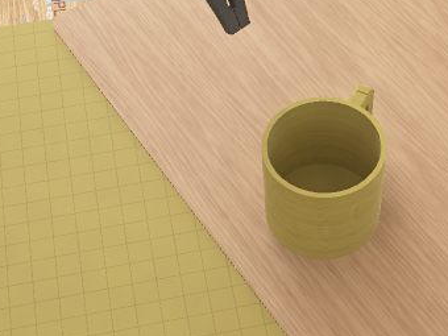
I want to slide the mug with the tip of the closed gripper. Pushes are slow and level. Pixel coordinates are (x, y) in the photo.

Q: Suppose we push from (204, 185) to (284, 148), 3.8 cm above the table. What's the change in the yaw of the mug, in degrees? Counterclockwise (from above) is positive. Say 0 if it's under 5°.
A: -16
